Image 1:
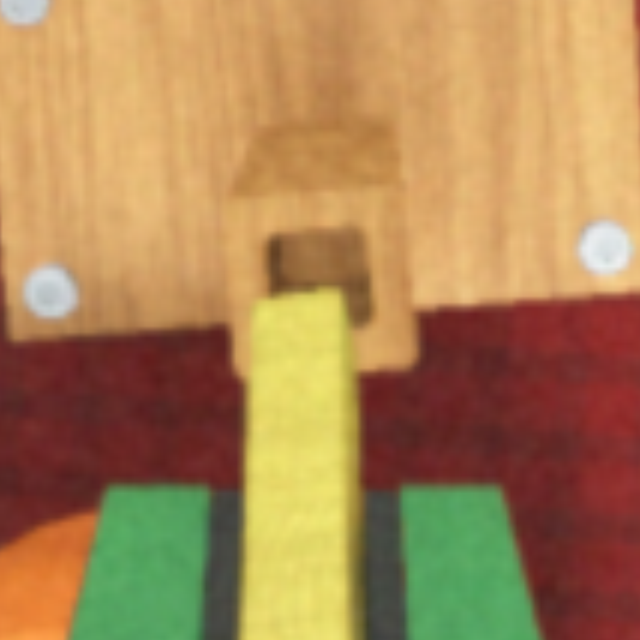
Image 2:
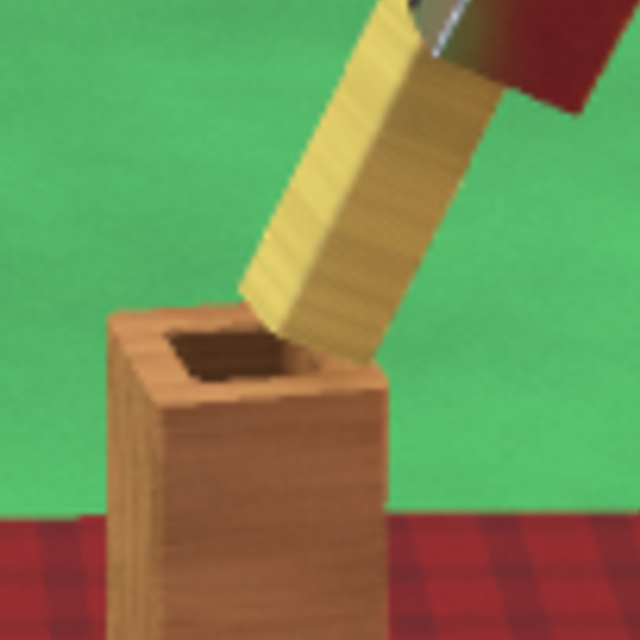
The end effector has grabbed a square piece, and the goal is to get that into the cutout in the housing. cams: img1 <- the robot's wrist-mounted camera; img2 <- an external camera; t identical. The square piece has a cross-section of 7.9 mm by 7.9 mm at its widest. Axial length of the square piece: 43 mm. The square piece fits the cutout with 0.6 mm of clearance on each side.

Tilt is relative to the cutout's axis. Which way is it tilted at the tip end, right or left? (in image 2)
left
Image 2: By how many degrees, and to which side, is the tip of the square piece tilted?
25° to the left
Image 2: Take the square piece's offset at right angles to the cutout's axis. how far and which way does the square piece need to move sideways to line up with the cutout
4 mm left
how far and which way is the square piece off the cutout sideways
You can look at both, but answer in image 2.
4 mm right
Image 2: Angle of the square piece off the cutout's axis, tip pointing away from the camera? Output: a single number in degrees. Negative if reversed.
-6
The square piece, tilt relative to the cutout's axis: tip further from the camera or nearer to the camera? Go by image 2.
Nearer
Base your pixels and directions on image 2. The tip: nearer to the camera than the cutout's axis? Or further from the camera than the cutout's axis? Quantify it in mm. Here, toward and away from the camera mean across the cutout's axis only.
Nearer, 1 mm
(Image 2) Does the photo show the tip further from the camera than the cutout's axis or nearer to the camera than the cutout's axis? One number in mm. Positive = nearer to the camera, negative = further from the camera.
1
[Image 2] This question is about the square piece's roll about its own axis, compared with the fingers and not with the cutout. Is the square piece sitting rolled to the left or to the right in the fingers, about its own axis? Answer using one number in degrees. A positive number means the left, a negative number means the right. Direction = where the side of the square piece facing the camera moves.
-11
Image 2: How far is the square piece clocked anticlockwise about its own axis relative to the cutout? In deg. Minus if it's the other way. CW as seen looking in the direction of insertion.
6
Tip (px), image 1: [304, 330]
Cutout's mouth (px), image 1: [319, 283]
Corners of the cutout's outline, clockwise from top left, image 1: [264, 236], [366, 228], [374, 329], [272, 337]
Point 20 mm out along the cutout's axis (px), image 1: [312, 341]
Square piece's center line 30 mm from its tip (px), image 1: [303, 600]
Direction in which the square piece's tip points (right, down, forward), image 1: [-0.02, -0.49, 0.87]
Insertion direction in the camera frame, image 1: [0.01, -0.06, 1.00]
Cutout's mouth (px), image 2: [245, 349]
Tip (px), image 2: [303, 327]
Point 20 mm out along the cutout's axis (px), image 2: [248, 68]
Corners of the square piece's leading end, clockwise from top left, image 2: [234, 285], [332, 320], [372, 370], [273, 334]
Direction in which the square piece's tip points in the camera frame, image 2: [-0.42, 0.90, 0.10]
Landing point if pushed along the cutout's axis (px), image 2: [302, 355]
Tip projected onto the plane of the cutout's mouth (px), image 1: [305, 324]
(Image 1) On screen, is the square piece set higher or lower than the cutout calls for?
lower
